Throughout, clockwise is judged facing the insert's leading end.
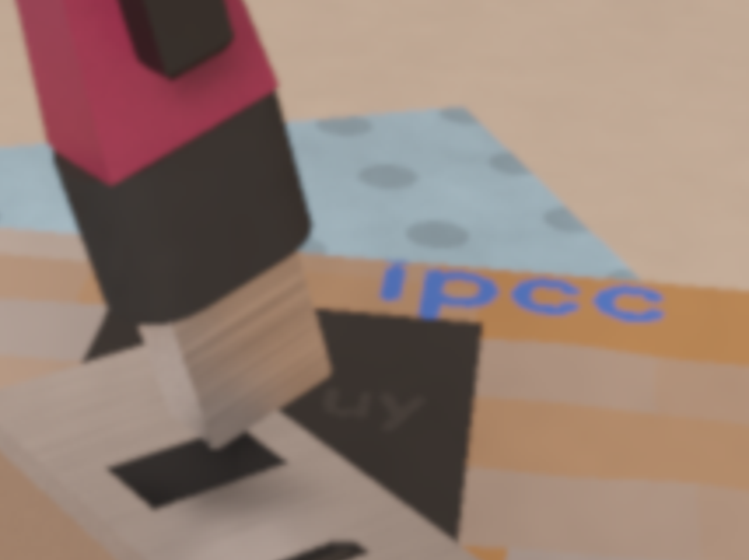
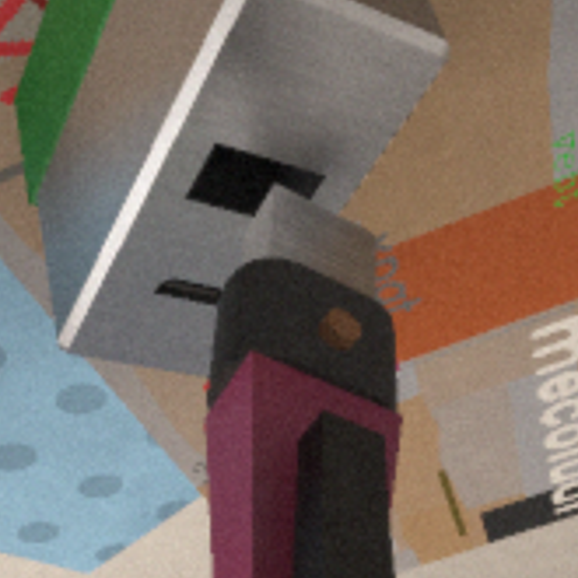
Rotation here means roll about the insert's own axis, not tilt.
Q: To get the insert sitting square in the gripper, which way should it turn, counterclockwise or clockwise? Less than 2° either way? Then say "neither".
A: neither
